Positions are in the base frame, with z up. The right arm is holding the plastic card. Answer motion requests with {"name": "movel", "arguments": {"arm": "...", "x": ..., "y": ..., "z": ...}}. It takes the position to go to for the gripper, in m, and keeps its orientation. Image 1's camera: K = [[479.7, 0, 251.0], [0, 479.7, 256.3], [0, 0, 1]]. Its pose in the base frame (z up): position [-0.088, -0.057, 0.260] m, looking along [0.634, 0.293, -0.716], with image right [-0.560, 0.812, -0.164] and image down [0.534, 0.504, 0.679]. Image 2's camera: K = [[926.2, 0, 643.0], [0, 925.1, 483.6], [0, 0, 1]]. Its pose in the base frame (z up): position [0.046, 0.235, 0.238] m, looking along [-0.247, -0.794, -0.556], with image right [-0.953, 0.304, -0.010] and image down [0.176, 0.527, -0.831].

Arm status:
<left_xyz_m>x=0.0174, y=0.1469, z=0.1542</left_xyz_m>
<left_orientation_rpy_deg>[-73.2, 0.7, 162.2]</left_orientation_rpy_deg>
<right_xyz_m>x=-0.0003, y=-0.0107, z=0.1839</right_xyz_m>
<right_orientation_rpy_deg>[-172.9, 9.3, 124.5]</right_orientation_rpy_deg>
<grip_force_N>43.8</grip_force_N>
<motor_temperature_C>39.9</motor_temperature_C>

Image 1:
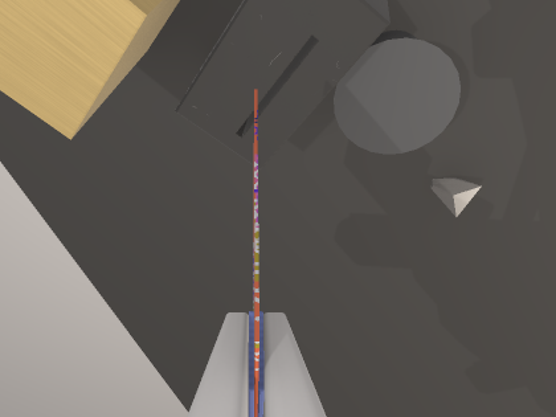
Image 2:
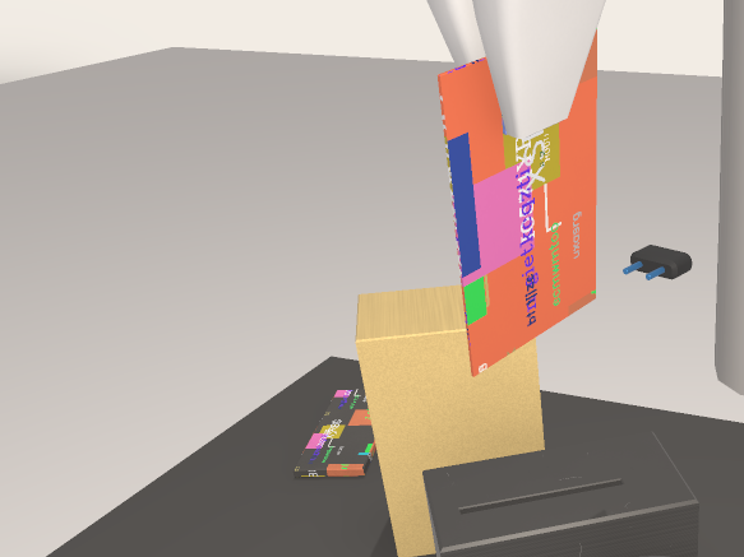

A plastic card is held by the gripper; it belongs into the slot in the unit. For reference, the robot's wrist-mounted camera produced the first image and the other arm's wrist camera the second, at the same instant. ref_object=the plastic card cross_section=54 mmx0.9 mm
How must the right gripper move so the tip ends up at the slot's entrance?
{"name": "movel", "arguments": {"arm": "right", "x": 0.0021, "y": -0.0107, "z": 0.1248}}
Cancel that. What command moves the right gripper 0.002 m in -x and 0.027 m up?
{"name": "movel", "arguments": {"arm": "right", "x": -0.0023, "y": -0.0107, "z": 0.2109}}
